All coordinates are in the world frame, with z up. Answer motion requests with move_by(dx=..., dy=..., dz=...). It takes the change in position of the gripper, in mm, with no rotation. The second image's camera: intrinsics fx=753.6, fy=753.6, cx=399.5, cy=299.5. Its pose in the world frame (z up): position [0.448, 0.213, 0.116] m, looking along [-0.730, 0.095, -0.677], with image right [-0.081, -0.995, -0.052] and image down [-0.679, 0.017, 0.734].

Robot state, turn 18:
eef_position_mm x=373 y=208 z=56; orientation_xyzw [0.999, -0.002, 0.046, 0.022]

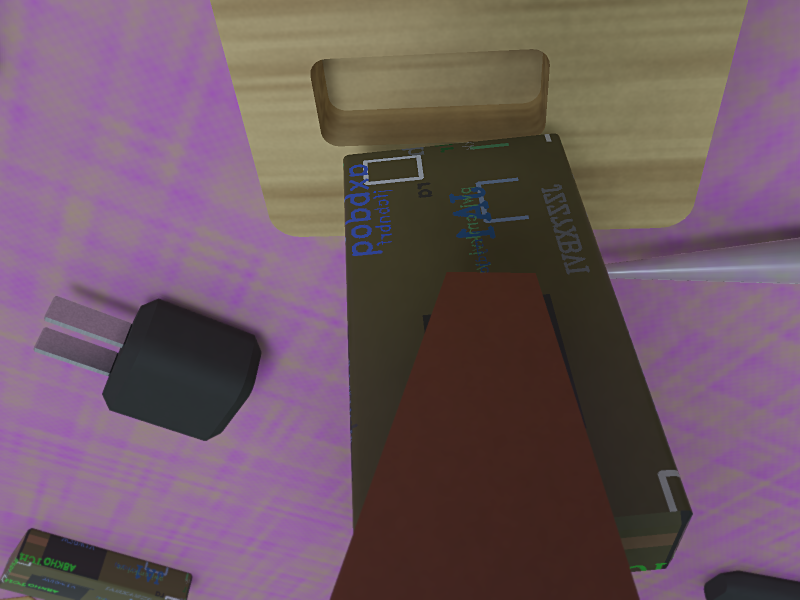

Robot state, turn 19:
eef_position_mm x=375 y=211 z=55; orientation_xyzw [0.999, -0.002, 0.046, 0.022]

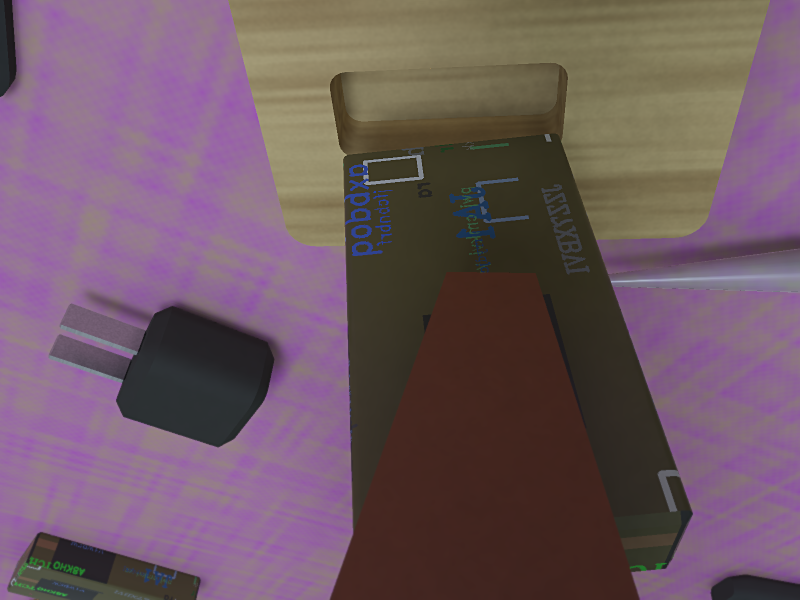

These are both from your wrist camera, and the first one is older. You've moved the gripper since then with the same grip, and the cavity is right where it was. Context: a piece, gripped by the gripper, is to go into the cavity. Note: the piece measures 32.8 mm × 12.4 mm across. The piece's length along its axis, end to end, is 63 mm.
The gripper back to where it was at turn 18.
move_by(dx=-2, dy=-3, dz=1)

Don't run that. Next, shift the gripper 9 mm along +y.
move_by(dx=0, dy=9, dz=0)
